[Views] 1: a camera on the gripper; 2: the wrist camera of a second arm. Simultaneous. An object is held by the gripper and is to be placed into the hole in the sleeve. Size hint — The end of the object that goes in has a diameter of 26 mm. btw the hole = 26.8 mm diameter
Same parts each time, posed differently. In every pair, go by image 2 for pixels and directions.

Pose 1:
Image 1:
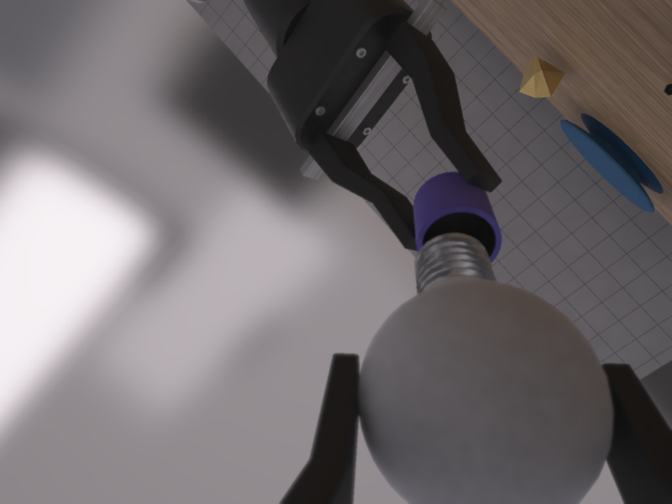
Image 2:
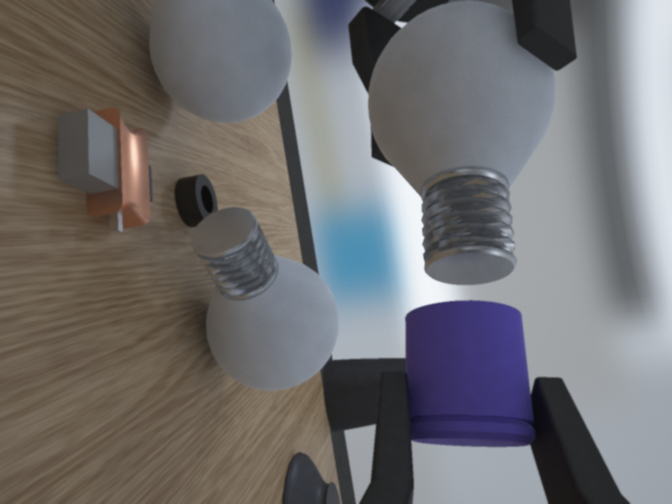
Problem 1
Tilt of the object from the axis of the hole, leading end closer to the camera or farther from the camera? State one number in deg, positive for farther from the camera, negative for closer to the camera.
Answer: 0

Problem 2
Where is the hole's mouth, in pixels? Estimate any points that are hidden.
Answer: (461, 318)

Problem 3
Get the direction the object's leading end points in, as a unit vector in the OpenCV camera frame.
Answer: [-0.05, 0.91, -0.41]

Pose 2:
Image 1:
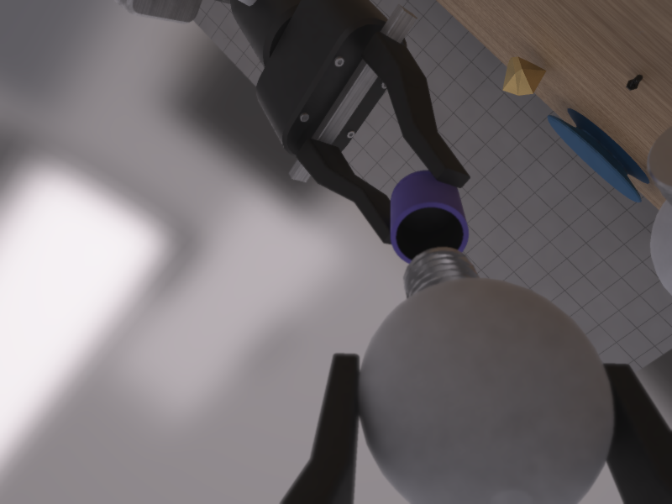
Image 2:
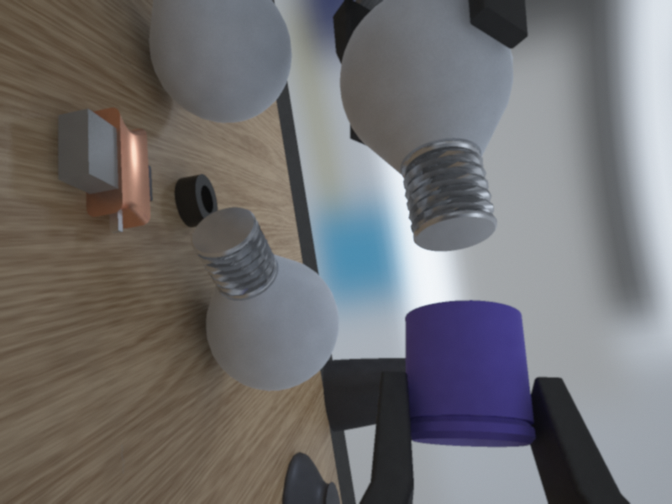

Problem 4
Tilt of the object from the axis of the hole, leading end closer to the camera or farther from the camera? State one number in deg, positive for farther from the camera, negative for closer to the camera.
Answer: 2

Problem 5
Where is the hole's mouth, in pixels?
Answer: (461, 318)

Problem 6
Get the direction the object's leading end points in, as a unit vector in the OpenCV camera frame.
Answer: [0.08, 0.91, -0.41]

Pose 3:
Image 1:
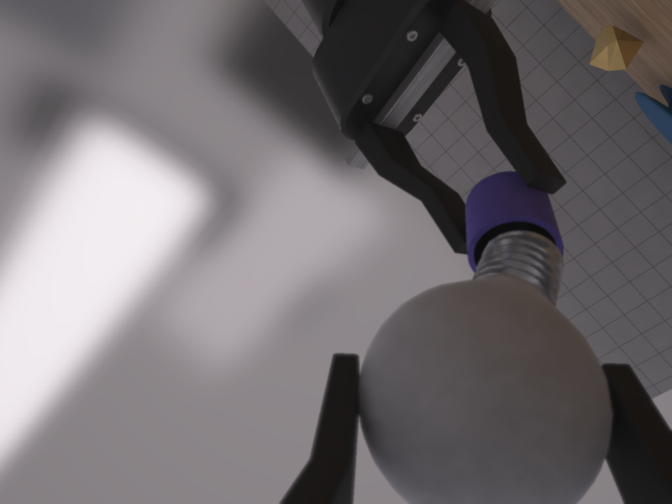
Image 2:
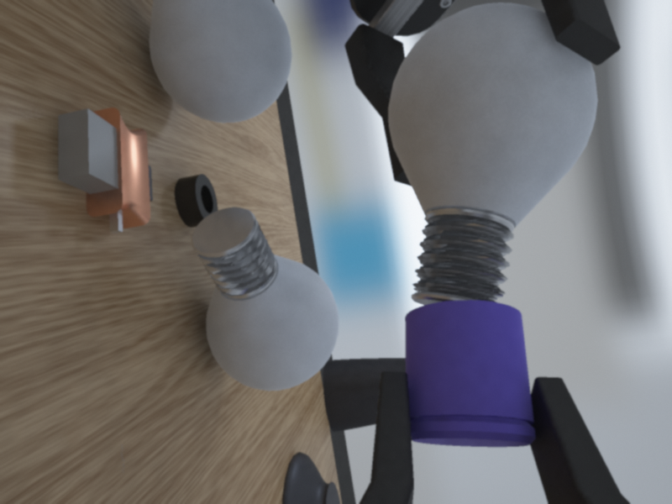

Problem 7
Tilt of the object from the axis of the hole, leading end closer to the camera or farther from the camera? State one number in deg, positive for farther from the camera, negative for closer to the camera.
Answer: 12

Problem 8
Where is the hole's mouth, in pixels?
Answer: (461, 318)

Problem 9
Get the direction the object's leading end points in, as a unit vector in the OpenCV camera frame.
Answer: [-0.20, 0.97, -0.17]

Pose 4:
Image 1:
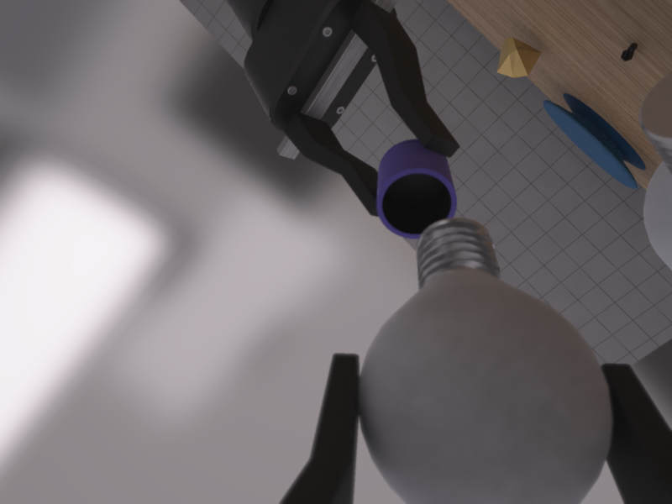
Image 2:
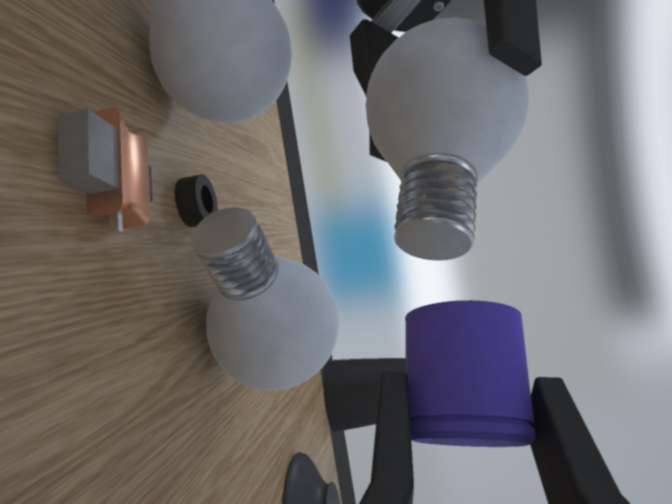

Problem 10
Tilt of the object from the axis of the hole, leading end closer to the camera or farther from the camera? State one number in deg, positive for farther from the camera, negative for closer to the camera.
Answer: -5

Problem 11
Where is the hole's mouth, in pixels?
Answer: (461, 318)

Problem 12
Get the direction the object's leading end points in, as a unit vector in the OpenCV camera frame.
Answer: [-0.16, 0.87, -0.47]
